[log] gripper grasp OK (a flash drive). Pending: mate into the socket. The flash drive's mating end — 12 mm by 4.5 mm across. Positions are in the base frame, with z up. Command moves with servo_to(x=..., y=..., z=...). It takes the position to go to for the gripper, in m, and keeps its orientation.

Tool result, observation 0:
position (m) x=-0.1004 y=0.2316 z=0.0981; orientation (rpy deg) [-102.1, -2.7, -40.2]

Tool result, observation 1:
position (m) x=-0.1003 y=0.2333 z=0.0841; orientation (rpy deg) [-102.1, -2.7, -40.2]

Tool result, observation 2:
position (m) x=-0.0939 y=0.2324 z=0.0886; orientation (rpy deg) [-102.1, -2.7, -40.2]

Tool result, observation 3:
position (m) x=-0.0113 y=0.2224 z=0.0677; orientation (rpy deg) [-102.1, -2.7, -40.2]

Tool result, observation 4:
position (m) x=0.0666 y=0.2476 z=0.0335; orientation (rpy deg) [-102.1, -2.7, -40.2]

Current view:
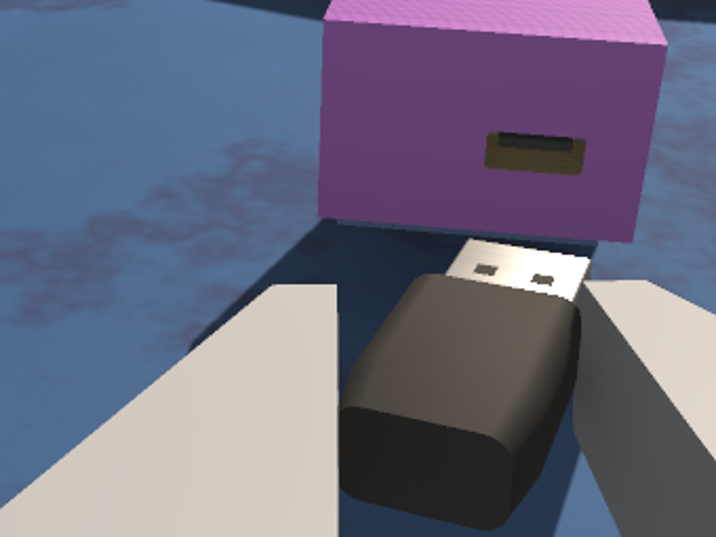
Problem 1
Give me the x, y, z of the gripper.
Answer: x=0.0666 y=0.2476 z=0.0335
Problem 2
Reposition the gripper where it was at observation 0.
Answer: servo_to(x=-0.1004, y=0.2316, z=0.0981)
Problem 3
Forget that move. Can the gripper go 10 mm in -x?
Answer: servo_to(x=0.0566, y=0.2476, z=0.0335)
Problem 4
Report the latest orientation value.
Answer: [-102.1, -2.7, -40.2]
